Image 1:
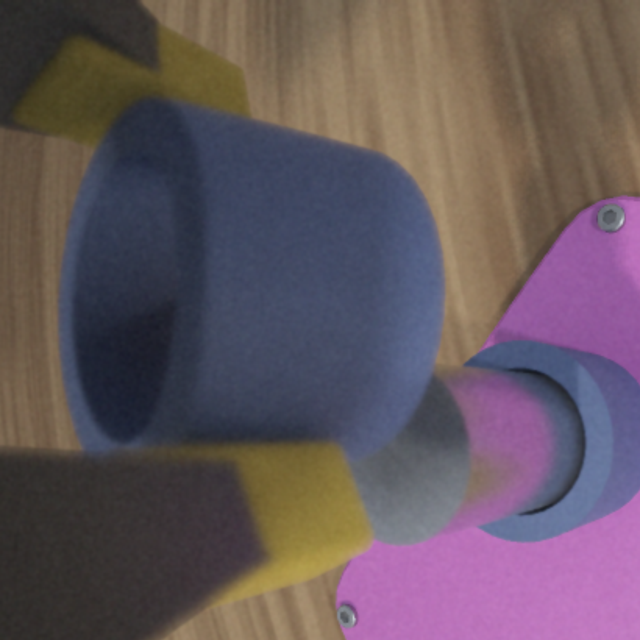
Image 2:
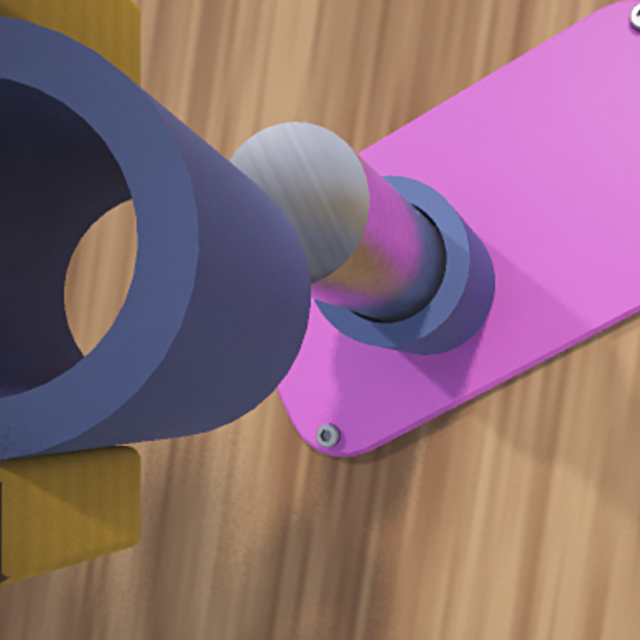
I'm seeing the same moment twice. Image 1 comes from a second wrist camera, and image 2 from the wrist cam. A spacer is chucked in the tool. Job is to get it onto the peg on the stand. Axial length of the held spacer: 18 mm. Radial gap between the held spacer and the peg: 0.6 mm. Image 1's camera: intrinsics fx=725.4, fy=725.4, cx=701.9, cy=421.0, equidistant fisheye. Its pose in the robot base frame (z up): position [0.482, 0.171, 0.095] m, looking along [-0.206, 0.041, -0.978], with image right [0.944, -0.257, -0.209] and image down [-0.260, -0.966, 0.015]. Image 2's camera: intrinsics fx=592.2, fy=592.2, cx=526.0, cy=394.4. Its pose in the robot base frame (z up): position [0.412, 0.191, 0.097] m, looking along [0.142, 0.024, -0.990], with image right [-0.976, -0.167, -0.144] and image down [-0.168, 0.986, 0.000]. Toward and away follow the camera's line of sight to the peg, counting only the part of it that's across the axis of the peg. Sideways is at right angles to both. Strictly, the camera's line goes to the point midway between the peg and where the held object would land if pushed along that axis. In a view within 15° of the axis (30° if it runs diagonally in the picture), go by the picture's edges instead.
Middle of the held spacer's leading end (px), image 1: (333, 304)
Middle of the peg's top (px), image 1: (392, 453)
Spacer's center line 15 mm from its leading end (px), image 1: (155, 298)
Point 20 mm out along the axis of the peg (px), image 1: (211, 469)
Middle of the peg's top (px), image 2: (290, 204)
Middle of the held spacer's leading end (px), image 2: (169, 295)
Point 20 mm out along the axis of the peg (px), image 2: (117, 101)
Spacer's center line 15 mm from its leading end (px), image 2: (16, 250)
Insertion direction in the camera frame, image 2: [0.14, 0.00, 0.99]
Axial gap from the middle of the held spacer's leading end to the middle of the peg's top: 8.9 mm
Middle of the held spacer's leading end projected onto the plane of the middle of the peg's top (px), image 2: (237, 310)
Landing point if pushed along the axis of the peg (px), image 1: (401, 317)
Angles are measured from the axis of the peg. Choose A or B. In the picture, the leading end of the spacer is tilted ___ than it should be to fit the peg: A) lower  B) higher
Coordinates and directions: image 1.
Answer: B
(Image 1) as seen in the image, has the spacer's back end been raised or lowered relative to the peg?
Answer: it's been lowered.
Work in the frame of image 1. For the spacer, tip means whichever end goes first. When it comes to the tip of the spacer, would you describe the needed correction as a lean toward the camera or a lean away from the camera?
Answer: Away
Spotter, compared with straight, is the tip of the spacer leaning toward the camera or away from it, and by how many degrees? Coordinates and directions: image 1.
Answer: Toward the camera, 8.7°
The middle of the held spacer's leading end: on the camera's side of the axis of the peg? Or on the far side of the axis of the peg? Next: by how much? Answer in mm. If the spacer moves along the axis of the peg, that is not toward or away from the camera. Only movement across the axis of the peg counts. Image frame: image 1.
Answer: Camera's side, 0.1 mm
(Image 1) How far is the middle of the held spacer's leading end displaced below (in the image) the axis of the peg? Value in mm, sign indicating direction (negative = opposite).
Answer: -11.4
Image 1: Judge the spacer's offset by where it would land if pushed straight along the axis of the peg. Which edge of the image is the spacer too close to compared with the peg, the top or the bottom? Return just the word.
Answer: top
